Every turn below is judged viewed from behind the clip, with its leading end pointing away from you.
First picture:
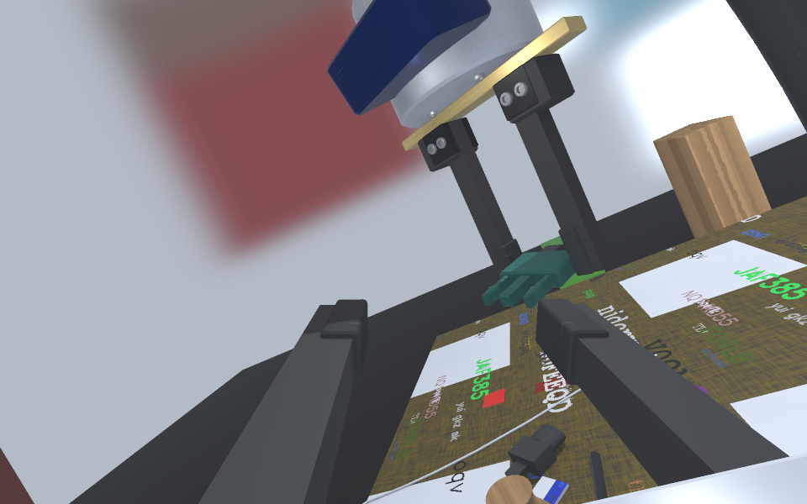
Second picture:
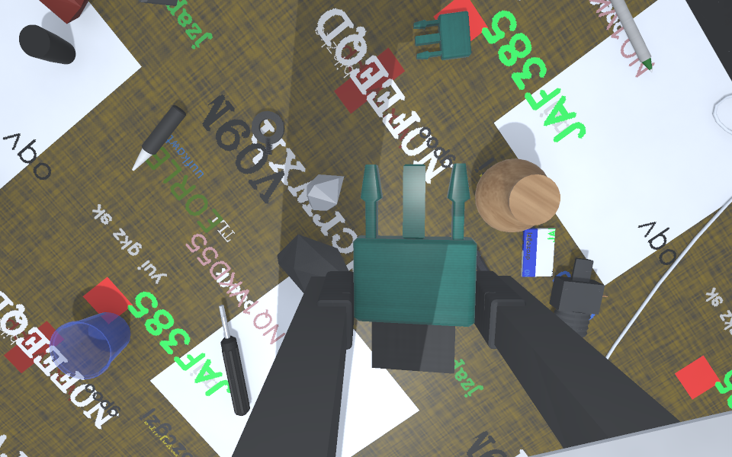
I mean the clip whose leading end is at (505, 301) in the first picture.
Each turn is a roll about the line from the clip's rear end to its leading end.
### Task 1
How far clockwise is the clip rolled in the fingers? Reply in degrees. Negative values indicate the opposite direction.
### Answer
-9

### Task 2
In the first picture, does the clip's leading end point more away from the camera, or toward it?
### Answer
Toward
